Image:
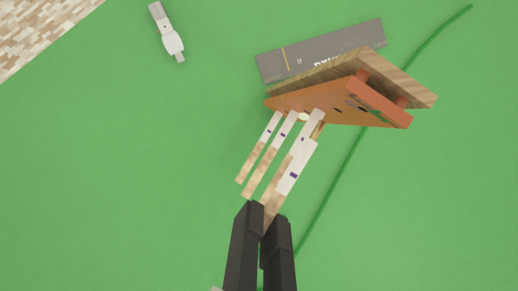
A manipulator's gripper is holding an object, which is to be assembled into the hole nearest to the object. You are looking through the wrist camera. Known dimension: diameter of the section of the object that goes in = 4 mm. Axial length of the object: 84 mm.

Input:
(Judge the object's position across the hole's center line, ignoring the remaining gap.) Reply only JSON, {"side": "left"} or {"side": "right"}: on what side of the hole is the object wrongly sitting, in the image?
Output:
{"side": "left"}
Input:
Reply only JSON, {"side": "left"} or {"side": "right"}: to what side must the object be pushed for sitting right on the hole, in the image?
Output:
{"side": "right"}
